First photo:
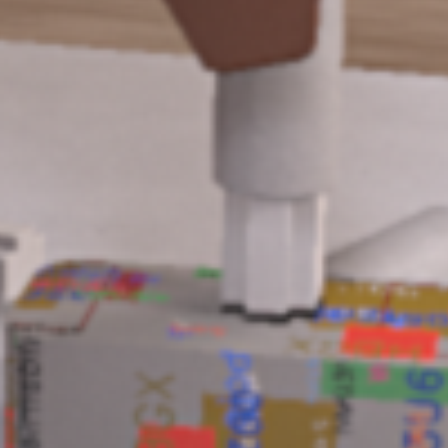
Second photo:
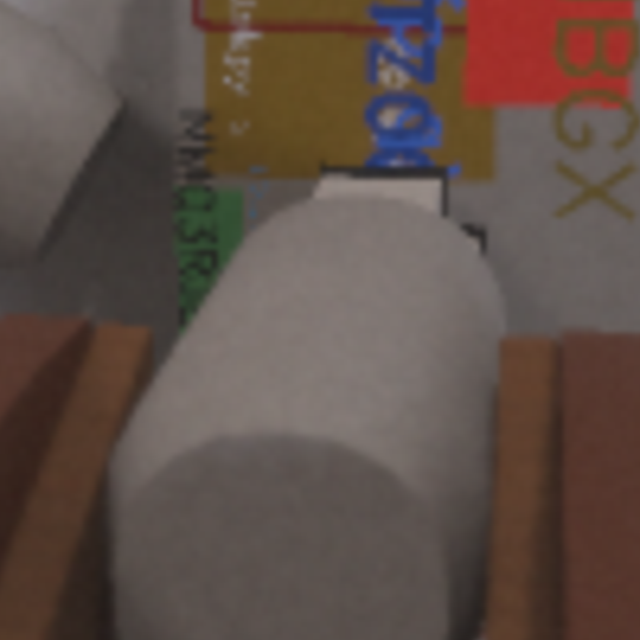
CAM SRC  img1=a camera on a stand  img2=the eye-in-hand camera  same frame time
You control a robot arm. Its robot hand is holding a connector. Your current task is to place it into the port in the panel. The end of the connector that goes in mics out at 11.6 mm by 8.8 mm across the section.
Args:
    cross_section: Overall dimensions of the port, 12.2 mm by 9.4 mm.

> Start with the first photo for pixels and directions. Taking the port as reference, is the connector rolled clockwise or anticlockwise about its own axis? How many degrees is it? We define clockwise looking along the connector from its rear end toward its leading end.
0 degrees
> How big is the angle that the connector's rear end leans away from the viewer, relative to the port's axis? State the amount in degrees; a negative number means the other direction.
0
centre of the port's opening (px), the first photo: (272, 306)
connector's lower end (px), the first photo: (271, 297)
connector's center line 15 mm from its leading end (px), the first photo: (274, 181)
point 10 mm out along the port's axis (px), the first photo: (274, 229)
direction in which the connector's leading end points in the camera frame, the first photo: [-0.03, 0.98, 0.19]
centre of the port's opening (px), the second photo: (383, 272)
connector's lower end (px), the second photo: (381, 279)
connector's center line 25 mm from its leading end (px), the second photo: (344, 396)
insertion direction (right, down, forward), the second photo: [-0.02, -0.05, 1.00]
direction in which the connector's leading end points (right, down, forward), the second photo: [-0.02, -0.05, 1.00]
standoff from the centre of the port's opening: 1.1 mm
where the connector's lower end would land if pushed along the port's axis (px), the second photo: (383, 274)
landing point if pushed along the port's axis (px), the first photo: (271, 305)
